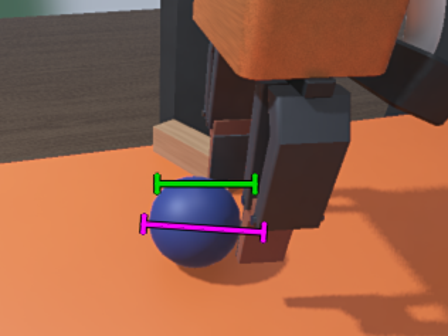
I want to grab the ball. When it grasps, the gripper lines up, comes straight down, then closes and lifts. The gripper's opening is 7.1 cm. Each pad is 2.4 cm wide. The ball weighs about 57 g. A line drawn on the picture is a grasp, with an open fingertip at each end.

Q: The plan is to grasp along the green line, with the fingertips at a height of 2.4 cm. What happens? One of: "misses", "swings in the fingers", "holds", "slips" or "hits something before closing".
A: misses
